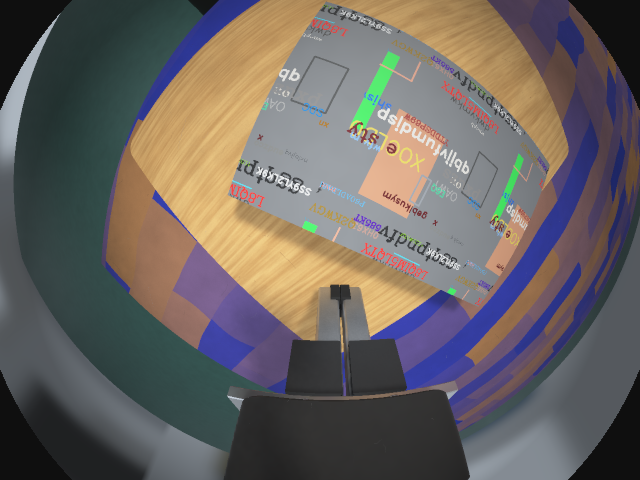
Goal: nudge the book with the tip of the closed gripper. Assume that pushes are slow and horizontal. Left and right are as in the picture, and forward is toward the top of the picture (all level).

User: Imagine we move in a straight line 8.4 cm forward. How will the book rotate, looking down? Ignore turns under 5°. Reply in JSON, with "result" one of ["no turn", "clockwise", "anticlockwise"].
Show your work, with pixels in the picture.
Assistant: The push goes from [339, 294] to [343, 169].
In the picture, it goes mostly up.
The center of mass is at [429, 163].
The push's line passes left of the center of mass.
Pushing up, left of the center of mass, turns it clockwise.
Answer: {"result": "clockwise"}
